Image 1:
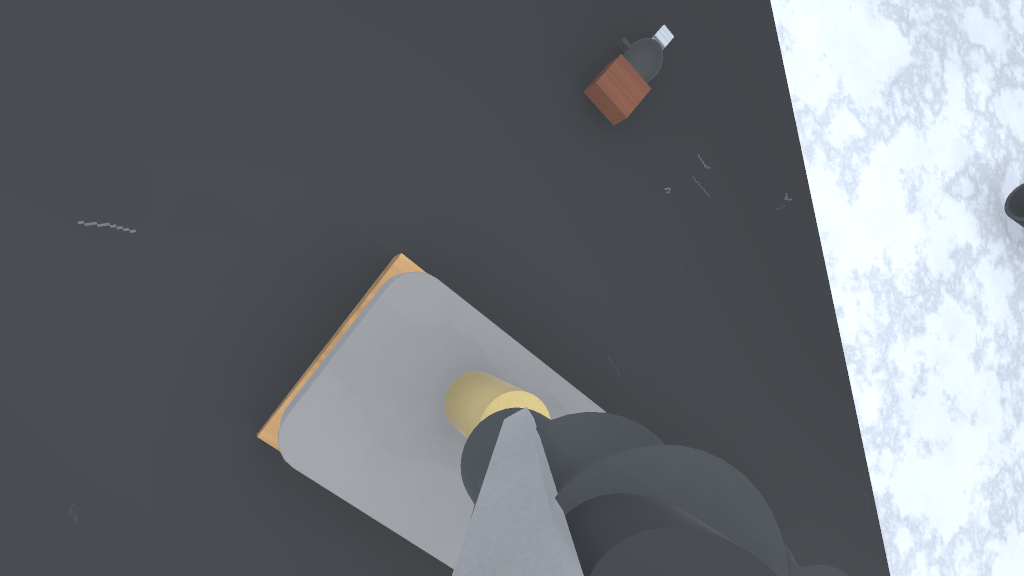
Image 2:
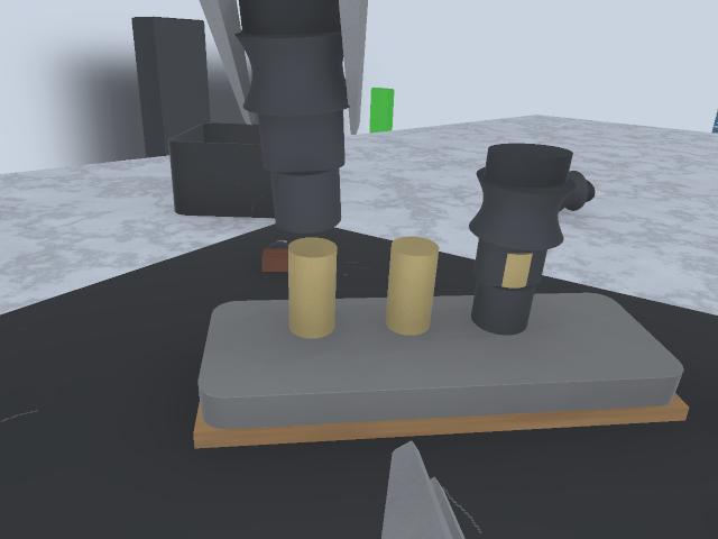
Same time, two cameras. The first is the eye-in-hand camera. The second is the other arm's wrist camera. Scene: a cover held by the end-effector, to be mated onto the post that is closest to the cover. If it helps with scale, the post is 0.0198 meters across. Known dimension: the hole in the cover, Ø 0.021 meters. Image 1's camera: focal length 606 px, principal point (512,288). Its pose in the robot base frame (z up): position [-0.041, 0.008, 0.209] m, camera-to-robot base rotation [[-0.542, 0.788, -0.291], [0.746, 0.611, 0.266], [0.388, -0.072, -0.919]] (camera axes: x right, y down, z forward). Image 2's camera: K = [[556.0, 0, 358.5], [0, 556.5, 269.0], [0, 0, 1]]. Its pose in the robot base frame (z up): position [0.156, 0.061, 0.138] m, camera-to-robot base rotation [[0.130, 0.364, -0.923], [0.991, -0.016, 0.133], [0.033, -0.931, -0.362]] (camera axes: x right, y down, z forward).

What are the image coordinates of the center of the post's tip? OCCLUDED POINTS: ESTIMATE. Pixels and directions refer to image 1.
(515,429)
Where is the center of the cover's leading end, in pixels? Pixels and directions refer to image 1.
(514,462)
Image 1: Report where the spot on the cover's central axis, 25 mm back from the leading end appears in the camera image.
(548,495)
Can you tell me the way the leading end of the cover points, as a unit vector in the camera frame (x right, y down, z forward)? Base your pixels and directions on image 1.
[-0.26, 0.02, 0.96]
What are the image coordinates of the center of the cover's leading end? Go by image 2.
(308,219)
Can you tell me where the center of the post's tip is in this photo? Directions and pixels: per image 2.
(312,247)
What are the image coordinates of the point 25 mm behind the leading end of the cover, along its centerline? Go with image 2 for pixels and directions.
(303,156)
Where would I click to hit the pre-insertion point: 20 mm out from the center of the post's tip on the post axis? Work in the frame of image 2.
(313,200)
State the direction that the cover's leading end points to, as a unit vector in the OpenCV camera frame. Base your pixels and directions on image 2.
[0.02, 0.87, 0.48]
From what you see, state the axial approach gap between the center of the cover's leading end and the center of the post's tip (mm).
14.5
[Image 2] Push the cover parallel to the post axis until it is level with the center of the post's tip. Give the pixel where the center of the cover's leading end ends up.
(308,254)
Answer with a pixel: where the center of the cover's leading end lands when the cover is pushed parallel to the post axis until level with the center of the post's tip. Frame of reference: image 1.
(495,446)
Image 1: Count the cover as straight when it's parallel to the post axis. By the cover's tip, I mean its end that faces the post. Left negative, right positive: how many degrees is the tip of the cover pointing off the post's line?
4°
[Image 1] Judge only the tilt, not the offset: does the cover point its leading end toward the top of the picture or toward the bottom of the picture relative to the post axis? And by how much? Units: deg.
1° down
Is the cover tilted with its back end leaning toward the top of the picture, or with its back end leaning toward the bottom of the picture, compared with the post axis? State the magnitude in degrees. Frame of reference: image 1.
1° up
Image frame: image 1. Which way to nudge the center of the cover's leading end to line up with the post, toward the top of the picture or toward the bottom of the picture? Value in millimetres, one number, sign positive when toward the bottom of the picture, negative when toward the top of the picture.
-3.9
